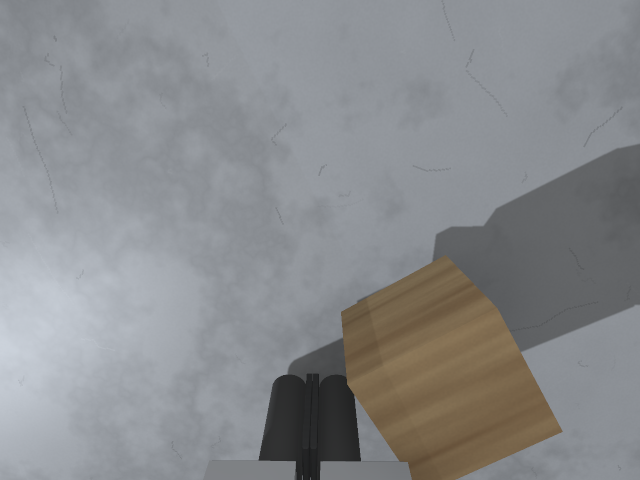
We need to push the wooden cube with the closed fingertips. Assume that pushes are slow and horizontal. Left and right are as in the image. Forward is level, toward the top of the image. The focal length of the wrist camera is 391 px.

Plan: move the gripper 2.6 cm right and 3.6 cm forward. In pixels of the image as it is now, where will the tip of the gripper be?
[388, 300]

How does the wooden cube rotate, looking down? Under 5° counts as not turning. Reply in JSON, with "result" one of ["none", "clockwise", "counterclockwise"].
{"result": "clockwise"}

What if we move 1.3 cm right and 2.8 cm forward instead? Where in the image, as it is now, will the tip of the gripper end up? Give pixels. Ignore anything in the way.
[351, 321]

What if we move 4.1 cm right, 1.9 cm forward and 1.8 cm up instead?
[446, 376]
